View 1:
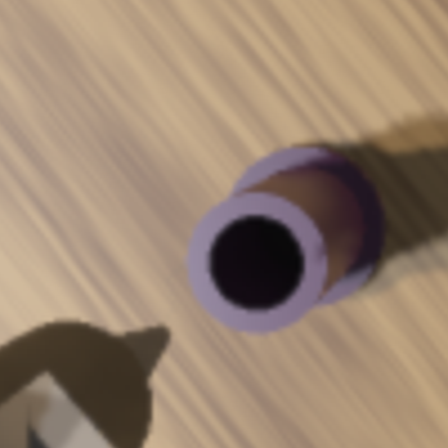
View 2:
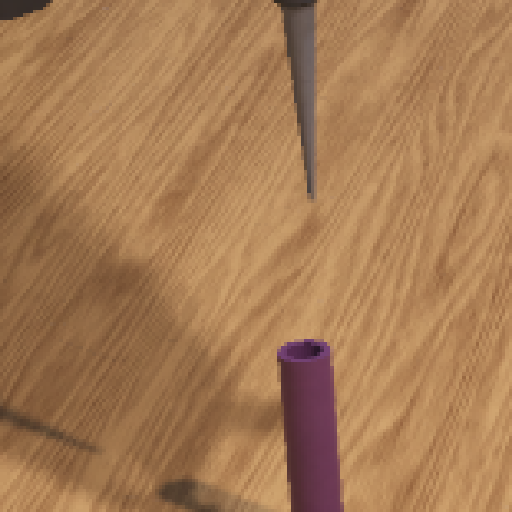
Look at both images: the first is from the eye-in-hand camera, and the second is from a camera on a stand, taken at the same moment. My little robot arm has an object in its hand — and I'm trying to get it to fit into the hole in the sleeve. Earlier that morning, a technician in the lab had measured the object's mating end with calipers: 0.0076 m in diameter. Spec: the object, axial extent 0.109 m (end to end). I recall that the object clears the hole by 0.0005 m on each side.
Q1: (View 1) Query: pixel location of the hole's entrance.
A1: (256, 263)
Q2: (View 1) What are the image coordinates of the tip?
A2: (161, 334)
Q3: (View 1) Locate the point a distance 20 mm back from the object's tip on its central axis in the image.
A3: (125, 362)
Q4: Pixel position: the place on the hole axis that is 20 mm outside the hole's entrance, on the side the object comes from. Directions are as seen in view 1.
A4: (231, 282)
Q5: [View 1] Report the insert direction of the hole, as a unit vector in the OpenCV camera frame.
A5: [0.21, 0.05, 0.98]
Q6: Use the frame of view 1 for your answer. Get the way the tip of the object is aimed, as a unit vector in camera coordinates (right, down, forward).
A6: [0.21, 0.05, 0.98]
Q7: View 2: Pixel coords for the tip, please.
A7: (312, 200)
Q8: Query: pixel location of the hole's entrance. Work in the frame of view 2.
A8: (304, 350)
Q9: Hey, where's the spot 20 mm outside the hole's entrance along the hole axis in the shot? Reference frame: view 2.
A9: (298, 269)
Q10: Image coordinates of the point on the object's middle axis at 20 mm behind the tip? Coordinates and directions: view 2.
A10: (306, 113)
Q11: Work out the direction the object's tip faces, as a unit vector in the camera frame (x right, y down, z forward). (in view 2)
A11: [0.08, 0.87, 0.49]
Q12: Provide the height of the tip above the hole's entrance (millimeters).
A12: 36.7
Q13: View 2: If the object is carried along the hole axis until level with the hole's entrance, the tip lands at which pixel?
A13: (323, 351)
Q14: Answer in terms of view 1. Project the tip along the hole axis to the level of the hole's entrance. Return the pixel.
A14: (216, 293)
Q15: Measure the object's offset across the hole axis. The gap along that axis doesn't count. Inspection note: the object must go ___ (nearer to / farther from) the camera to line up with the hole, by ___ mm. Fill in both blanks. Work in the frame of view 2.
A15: Farther from, 1.2 mm
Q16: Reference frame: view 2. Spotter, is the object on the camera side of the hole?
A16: Yes
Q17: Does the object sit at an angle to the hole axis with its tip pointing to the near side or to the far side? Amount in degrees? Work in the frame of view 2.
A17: 0°
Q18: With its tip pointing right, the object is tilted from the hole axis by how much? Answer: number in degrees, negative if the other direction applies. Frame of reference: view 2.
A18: 0
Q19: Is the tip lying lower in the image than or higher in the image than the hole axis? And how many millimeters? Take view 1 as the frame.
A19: 2.8 mm lower
